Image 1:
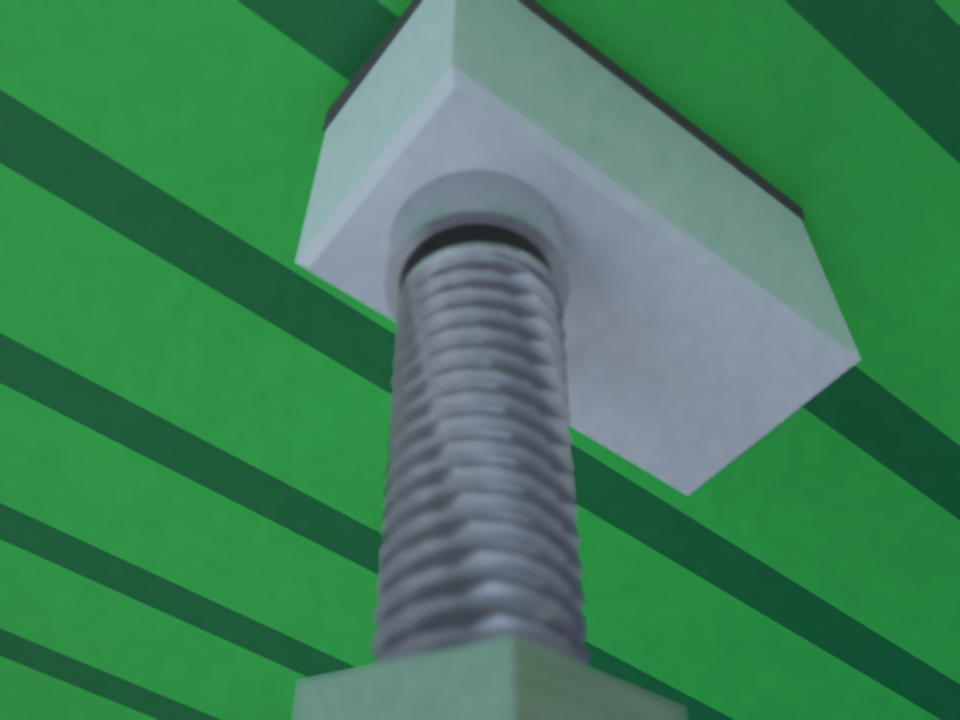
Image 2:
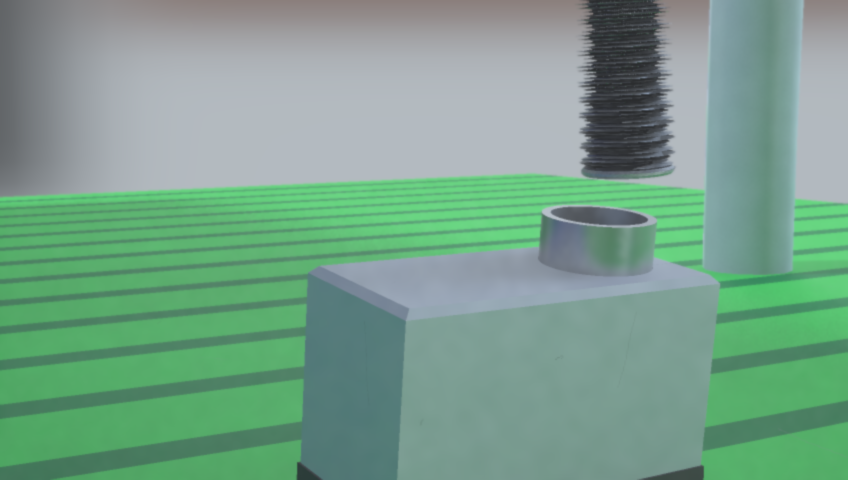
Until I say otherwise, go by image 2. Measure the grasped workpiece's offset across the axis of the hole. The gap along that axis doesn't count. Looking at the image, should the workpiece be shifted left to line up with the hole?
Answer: Yes
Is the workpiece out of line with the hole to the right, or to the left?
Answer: right
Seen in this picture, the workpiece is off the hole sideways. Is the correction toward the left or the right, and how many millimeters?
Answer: Toward the left, 5.1 mm
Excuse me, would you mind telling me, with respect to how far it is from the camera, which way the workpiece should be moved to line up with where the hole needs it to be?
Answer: Farther from the camera
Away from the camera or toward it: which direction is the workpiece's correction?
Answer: Away from the camera.
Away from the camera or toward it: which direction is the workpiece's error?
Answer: Toward the camera.
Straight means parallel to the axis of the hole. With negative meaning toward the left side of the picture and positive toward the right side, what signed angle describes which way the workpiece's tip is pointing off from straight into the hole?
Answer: +7°
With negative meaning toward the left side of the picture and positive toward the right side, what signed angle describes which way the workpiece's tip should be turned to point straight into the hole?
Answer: -7°
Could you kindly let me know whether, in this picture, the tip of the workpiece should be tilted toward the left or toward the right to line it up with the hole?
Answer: The tip should be tilted toward the left.
